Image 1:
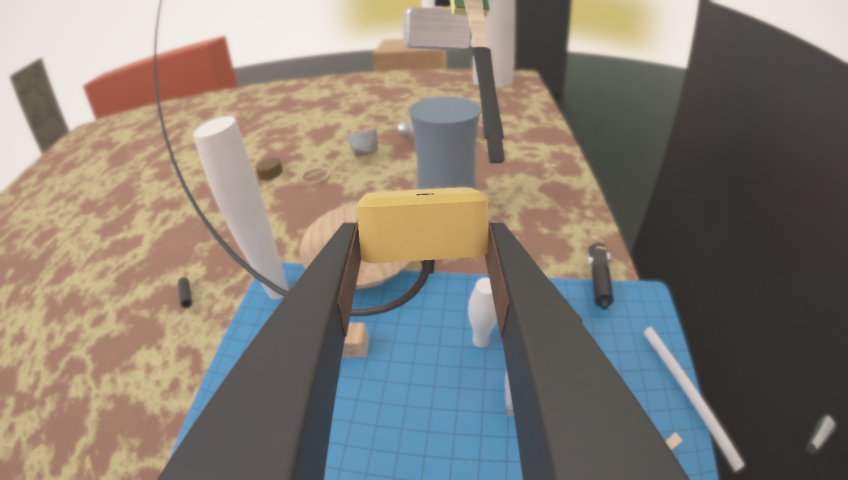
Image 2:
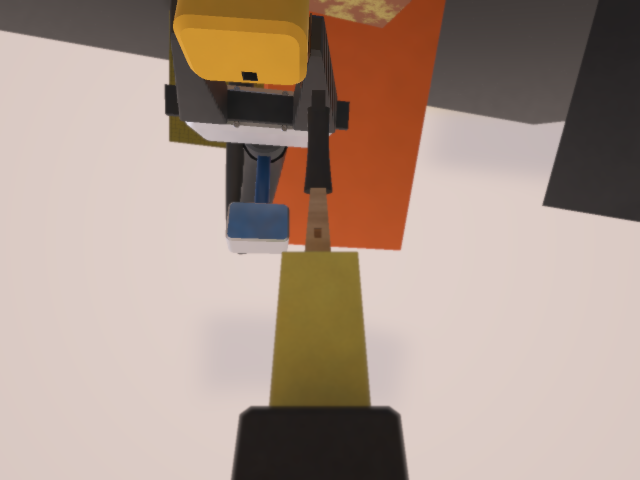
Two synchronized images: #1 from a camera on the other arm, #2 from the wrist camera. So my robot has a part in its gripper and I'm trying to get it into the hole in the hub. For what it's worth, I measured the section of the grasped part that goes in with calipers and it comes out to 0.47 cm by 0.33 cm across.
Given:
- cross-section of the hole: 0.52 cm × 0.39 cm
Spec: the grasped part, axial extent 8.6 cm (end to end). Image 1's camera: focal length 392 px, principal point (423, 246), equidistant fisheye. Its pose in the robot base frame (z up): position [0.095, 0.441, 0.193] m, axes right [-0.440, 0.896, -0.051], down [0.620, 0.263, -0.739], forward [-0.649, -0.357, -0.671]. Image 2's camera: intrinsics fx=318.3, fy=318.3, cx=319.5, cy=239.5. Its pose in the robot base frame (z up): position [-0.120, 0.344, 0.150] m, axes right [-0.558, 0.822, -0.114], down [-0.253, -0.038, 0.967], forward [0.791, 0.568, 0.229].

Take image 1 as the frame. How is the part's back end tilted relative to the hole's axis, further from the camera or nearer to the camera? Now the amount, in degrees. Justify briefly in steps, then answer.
If it were straight, the part would be seen about 89° from end-on
It's seen about 108° from end-on
Its back end leans 108 - 89 = 19° further from the camera, so its tip points nearer to the camera
Final answer: further, 19°
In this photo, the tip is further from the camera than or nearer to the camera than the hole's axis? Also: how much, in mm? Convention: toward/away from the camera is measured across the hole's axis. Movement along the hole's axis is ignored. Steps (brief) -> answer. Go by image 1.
Image 1: tip at (497, 162), hole at (425, 194)
Image 2: tip at (318, 94), hole at (249, 76)
Let g be the gap along the axis, d the offset away from image 1's camera, and s the offset to the right in image 1
s ≈ 24.2 mm
In image 1 it looks 10.2 mm out along the axis: 1.0 g + 0.1 d - 0.01 s = 10.2
In image 2 it looks 0.5 mm out along the axis: 0.75 g - 0.66 d - 0.02 s = 0.5
Solving: g = 9.5 mm, d = 9.3 mm
Final answer: further, 9.3 mm
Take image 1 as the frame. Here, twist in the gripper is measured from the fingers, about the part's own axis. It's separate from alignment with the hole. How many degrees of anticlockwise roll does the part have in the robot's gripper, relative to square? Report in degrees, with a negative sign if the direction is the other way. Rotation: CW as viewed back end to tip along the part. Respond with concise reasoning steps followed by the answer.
Across its tip, its midline runs from (490, 162) to (503, 162)
Square in the fingers, that would run from (490, 162) to (503, 162)
So it's rolled about 0°
Final answer: 0
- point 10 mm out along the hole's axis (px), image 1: (423, 163)
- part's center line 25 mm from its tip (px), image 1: (488, 97)
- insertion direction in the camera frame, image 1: [0.04, 0.97, 0.23]
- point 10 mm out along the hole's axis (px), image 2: (247, 99)
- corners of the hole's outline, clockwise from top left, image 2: (241, 71), (256, 72), (257, 80), (243, 79)
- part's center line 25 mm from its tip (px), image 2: (318, 139)
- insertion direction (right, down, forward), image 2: [0.03, -0.96, 0.26]
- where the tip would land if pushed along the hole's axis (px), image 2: (319, 71)
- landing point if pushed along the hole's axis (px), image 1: (497, 189)
